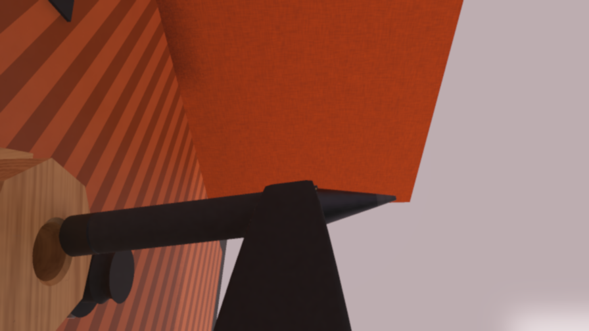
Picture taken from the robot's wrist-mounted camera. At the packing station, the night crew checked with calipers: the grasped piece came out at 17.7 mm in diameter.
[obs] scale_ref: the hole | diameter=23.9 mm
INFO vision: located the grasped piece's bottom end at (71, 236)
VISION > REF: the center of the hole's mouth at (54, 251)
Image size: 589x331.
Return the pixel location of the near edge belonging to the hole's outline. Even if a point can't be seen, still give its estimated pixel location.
(35, 252)

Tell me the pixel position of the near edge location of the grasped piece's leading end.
(58, 236)

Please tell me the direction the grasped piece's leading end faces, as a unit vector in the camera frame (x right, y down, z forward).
[-0.99, 0.13, 0.11]

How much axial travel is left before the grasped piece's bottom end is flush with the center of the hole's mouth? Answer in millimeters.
2.6 mm

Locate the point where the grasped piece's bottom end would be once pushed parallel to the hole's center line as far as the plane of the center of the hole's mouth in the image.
(65, 236)

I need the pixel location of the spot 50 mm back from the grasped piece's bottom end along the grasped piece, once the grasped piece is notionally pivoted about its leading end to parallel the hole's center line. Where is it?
(187, 233)

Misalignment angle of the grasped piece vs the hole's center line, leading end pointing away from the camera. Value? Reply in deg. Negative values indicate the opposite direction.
+7

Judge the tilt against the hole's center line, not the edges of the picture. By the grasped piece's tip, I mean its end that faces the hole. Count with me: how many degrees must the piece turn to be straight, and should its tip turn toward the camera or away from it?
7 degrees, toward the camera.

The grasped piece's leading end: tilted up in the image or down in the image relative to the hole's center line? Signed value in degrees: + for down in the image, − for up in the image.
+5

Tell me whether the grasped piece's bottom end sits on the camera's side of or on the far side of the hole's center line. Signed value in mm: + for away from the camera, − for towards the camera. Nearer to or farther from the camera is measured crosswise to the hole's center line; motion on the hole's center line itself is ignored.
+7.1

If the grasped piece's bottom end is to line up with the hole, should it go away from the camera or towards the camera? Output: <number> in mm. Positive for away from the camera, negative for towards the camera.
-7.1
